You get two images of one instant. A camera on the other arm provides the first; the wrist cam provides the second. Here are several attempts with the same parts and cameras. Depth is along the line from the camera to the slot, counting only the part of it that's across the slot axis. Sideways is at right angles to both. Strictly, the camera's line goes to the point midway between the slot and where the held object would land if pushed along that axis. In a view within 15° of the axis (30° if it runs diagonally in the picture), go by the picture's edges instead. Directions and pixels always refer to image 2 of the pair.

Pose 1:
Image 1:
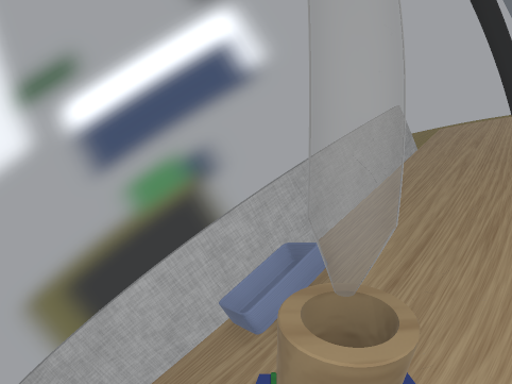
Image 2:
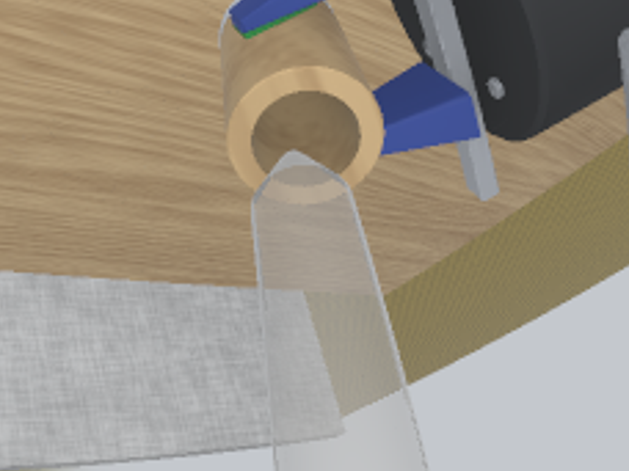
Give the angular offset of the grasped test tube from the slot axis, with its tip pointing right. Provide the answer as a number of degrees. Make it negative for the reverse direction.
0
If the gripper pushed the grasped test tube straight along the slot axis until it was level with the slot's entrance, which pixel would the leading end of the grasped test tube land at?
(290, 150)

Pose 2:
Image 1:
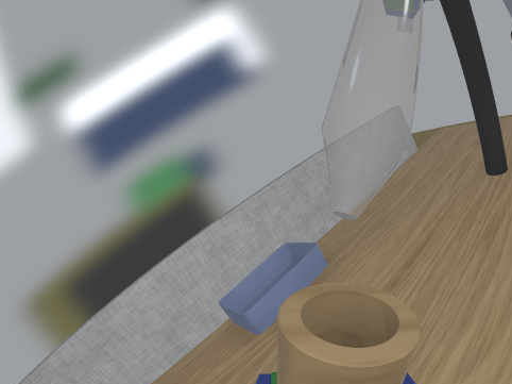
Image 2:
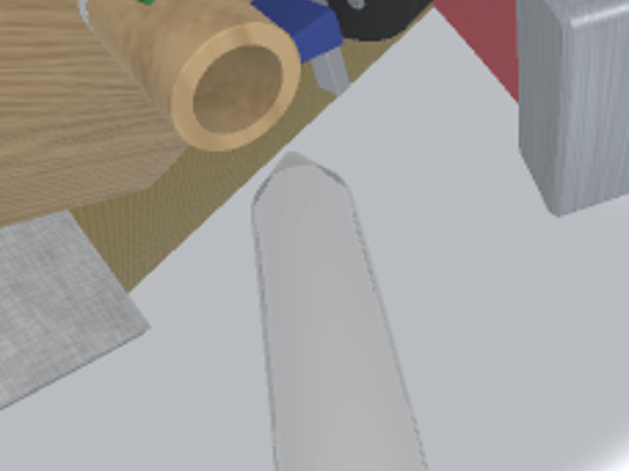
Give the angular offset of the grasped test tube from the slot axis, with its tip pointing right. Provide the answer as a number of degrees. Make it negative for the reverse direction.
16
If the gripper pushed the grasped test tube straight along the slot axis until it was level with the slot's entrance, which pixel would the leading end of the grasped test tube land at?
(238, 104)
